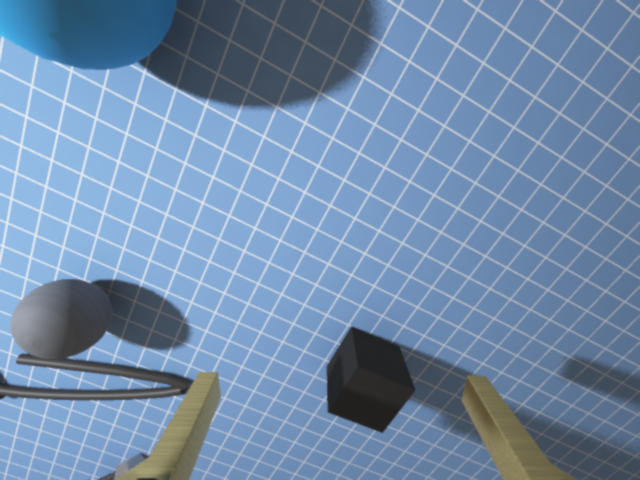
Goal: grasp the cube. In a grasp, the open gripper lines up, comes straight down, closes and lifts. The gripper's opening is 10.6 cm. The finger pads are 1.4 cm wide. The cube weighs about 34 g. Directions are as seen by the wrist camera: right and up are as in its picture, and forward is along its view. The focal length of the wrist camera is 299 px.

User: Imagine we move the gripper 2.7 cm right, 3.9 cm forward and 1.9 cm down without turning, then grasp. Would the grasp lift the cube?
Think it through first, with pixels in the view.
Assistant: Open fingertips: (290, 384) and (478, 387)
Their height above the table: 2.0 cm
Way in: clear.
The fingers overlap it by 1.3 cm from their tips.
Width at the pads: 3.8 cm
Once gripped, the pads press on it about 10° from head-on.
Weight: about 34 g
Center of mass: (366, 376), 0.4 cm horizontally from the middle of where it's gripped
The pads can hold that.
Answer: Yes.
